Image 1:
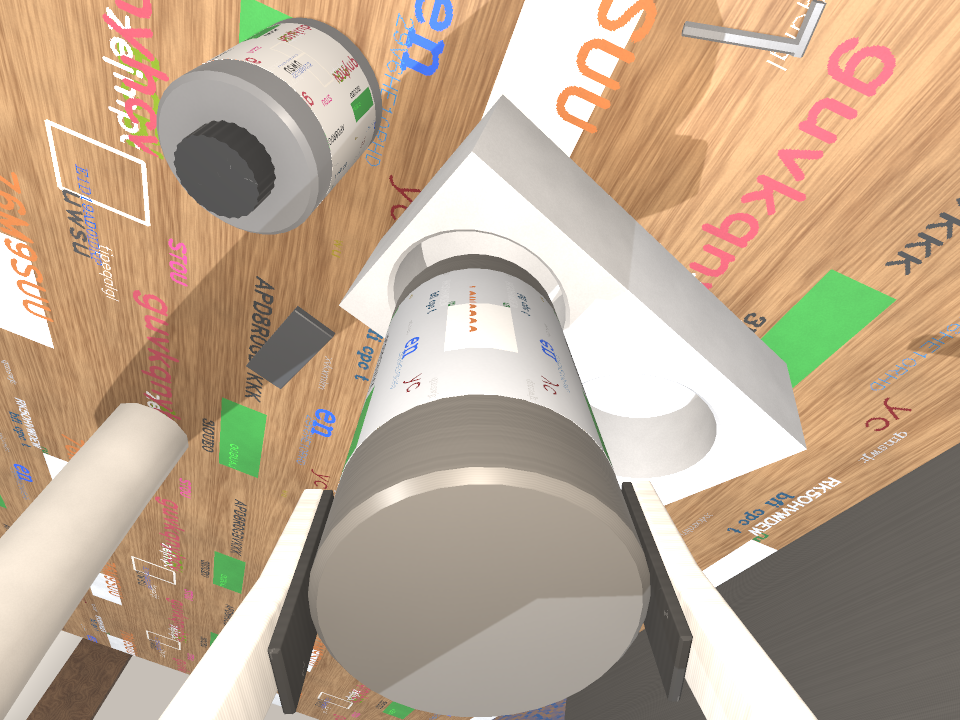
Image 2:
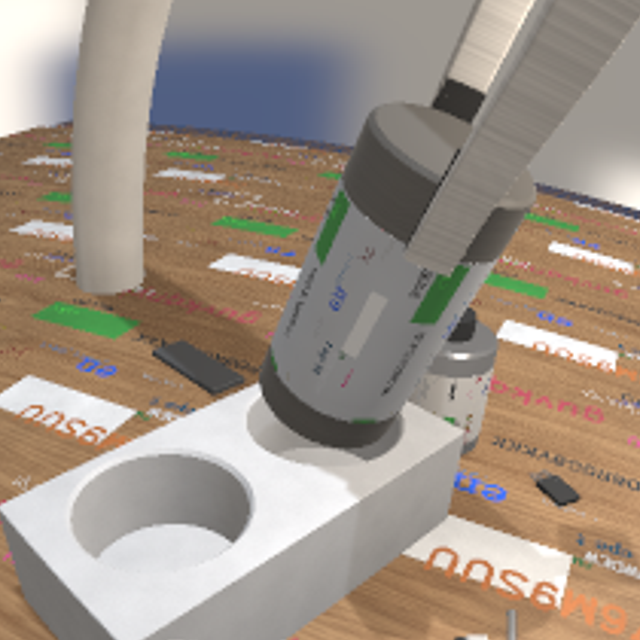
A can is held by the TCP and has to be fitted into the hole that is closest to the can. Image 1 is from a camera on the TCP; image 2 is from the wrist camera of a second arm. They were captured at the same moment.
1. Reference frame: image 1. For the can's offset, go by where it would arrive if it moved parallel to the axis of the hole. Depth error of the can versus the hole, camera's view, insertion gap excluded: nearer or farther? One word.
nearer
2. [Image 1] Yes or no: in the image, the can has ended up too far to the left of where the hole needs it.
No
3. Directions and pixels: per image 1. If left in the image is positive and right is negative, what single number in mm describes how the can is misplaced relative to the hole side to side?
-2.1 mm
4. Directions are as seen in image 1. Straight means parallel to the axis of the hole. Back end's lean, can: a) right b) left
a
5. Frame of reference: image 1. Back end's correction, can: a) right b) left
b
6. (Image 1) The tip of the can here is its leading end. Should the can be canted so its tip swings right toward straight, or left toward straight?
Right
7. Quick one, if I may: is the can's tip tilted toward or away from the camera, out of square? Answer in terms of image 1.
Away
